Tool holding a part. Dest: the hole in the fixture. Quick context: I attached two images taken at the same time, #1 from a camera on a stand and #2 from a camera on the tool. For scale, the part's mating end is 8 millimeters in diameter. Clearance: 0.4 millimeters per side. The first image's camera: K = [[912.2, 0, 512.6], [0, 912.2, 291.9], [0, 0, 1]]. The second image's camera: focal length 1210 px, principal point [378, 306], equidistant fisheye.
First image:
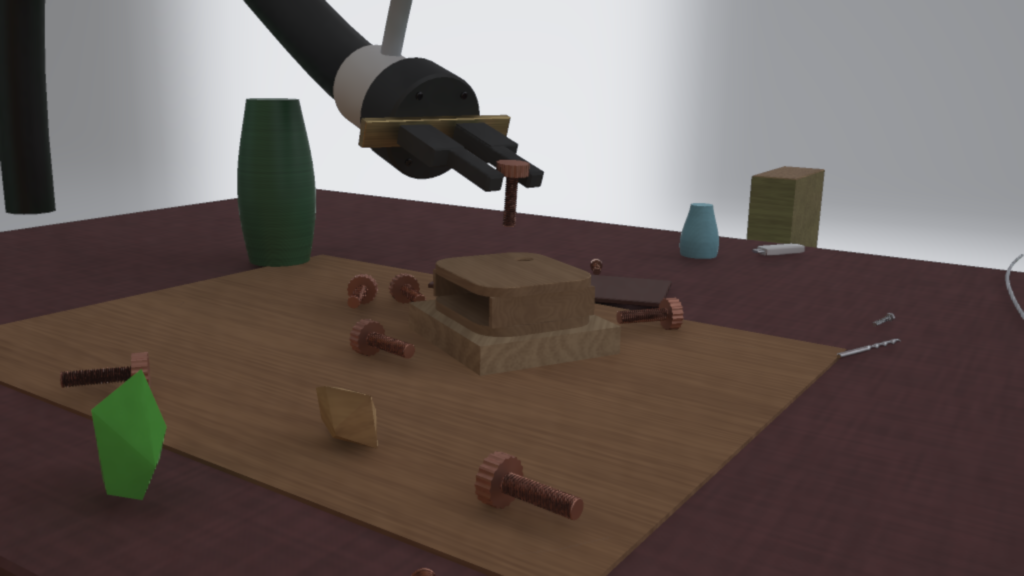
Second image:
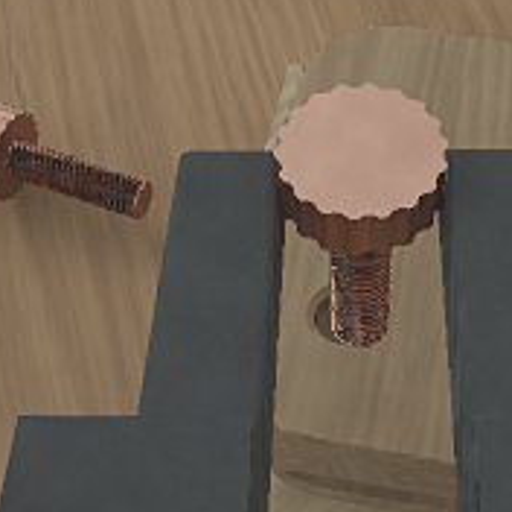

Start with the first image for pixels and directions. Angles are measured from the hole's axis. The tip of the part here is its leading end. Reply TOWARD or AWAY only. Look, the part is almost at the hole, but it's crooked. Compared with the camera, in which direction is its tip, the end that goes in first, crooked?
AWAY
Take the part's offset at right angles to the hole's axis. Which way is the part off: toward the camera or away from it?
Away from the camera, 6.7 mm.
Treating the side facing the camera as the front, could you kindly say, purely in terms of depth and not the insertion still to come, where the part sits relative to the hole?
Behind it
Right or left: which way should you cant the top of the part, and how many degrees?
Left, 2.6 degrees
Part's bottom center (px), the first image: [509, 225]
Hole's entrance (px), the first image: [523, 259]
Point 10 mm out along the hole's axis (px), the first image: [524, 242]
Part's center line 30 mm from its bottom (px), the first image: [512, 175]
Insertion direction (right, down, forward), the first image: [-0.02, 0.97, 0.24]
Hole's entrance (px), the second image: [342, 314]
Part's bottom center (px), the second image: [360, 324]
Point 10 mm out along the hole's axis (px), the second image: [341, 283]
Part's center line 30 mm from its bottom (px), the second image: [361, 189]
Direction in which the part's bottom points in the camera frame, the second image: [-0.01, 0.53, 0.85]
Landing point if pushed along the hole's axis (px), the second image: [361, 380]
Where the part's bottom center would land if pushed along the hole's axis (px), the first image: [508, 256]
